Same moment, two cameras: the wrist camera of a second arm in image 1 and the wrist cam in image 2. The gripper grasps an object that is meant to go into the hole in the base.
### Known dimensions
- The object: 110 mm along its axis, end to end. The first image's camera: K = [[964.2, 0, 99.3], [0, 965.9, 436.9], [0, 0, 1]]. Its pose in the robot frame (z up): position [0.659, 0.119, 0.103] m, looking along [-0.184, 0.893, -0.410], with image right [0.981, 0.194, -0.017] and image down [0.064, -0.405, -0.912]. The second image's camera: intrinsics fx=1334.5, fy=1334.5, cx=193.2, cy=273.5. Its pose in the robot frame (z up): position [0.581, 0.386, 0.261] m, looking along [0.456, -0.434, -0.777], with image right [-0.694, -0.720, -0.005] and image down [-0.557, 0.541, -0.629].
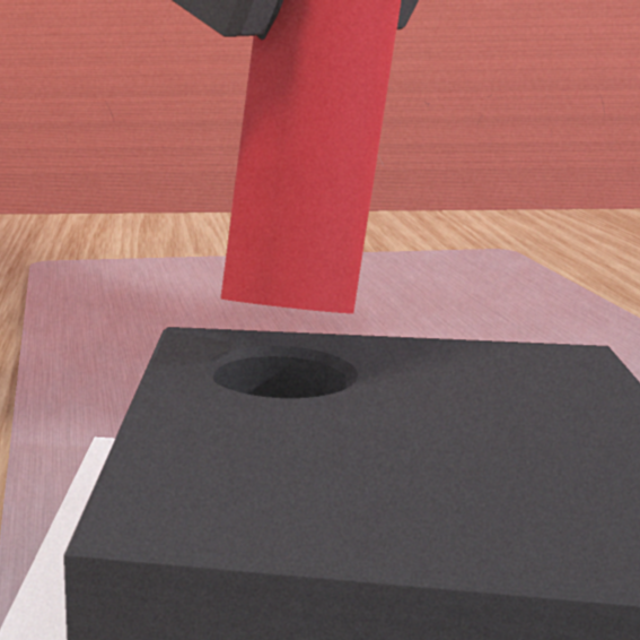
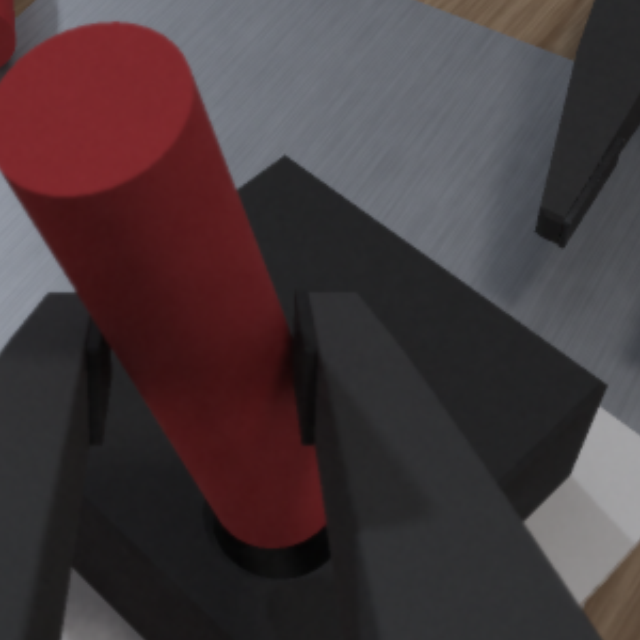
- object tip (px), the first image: [286, 305]
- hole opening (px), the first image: [280, 370]
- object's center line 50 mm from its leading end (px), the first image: [326, 15]
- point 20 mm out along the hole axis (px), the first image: [287, 264]
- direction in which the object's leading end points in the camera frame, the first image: [-0.10, 0.98, 0.18]
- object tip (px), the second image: [275, 483]
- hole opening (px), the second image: [278, 513]
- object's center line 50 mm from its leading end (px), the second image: [212, 355]
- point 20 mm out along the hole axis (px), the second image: [283, 457]
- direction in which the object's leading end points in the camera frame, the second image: [0.24, 0.51, 0.83]
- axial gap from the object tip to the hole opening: 12.0 mm
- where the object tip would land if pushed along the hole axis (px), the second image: [273, 516]
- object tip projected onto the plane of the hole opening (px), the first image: [282, 368]
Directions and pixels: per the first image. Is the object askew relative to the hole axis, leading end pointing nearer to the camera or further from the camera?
nearer
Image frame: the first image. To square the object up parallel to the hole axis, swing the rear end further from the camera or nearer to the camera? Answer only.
nearer
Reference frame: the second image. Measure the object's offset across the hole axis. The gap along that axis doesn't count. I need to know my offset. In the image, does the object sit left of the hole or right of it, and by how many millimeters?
Left of it, 0.9 mm
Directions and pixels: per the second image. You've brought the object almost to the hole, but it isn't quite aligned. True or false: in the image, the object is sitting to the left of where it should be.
True
